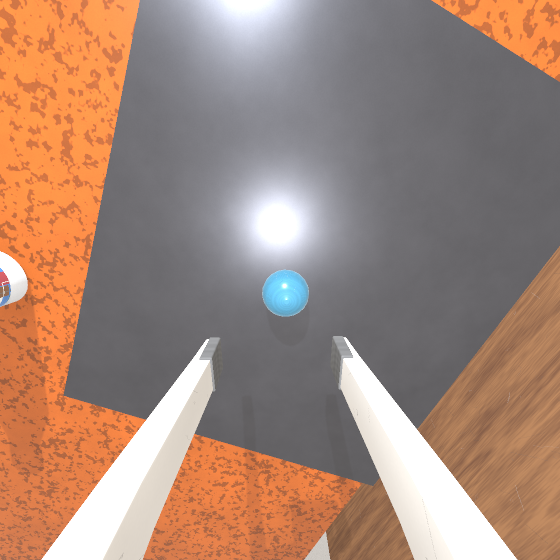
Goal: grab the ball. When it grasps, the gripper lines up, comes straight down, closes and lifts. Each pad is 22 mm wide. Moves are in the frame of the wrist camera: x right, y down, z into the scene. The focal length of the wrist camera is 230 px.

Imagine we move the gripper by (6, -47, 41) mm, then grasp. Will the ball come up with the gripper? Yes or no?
Yes

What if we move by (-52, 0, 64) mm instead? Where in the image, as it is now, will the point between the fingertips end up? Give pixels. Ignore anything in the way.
(223, 331)

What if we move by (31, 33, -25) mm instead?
(329, 421)

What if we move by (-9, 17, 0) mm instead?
(264, 376)
